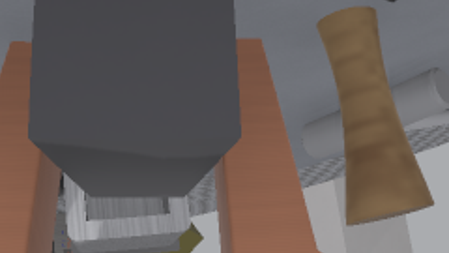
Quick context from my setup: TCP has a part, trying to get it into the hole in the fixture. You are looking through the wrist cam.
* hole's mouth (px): (124, 177)
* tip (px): (137, 152)
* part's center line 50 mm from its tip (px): (136, 116)

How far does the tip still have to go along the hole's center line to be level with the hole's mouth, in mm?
Can't tell exactly from nearly end-on: about 17 to 39 mm. A side view would help.
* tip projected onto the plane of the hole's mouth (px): (132, 177)

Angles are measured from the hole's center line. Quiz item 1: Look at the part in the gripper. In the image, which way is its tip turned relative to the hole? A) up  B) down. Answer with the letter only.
A

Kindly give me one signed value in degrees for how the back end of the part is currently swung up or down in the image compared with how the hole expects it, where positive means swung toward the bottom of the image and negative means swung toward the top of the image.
+5°

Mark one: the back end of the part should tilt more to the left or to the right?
right

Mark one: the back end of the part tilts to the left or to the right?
left
